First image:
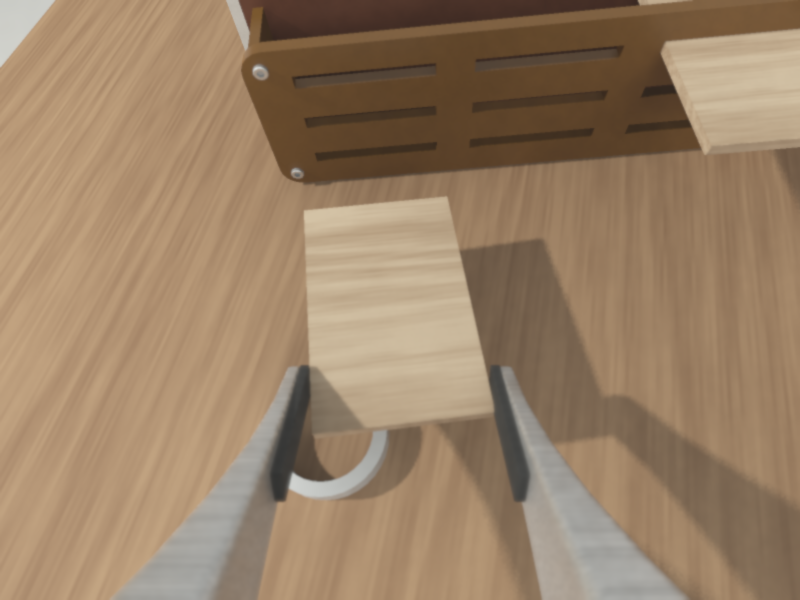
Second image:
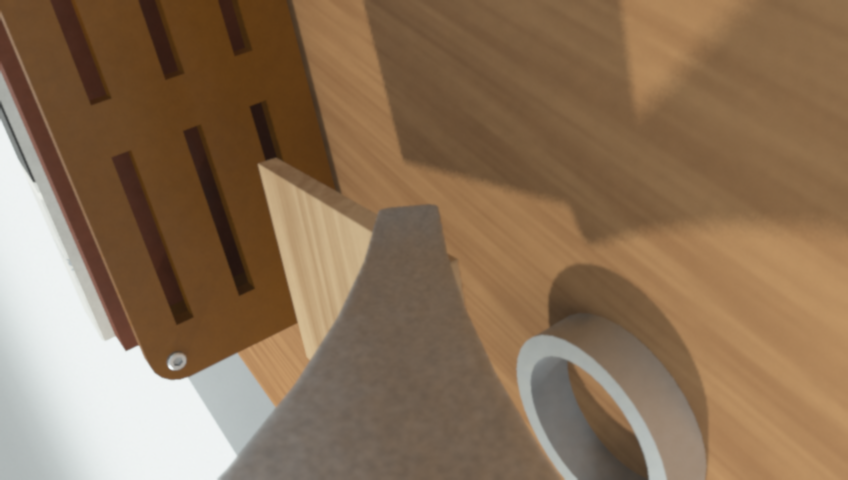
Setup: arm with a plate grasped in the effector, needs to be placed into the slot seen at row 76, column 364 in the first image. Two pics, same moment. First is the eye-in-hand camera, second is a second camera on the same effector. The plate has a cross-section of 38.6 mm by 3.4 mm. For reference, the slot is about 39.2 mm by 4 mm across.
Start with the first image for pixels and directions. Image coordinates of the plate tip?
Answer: (376, 207)
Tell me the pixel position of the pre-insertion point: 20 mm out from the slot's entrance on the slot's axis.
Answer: (366, 130)
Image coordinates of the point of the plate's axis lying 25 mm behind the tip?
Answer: (386, 284)
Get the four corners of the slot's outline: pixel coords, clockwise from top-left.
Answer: (291, 76), (436, 63), (436, 75), (295, 88)
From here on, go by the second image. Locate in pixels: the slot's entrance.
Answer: (155, 241)
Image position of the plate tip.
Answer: (291, 261)
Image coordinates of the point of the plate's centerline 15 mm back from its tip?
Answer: (324, 287)
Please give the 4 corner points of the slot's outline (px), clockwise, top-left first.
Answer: (111, 157), (131, 149), (194, 317), (176, 325)
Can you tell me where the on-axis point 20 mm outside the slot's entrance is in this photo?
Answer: (187, 276)
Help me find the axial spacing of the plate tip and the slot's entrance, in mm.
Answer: 32.1 mm
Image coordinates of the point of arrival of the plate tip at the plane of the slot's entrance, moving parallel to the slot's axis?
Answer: (226, 209)
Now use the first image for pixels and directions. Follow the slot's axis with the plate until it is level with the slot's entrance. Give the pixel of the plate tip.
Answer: (372, 120)
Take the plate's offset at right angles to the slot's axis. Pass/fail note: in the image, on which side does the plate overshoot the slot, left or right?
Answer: Right
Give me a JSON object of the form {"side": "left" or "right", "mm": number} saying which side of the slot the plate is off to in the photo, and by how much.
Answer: {"side": "right", "mm": 1.9}
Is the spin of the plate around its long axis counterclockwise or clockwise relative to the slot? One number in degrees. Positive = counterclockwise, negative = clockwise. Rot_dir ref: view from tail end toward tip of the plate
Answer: -3.8
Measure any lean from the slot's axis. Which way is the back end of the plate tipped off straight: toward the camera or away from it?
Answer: The back end is tipped toward the camera.
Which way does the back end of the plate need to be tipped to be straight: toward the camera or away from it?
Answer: The back end needs to be tipped away from the camera.
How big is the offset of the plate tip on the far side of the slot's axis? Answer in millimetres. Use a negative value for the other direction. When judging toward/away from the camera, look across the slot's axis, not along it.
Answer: +15.8
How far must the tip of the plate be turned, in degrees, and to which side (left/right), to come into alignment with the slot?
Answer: 3.9 degrees, right
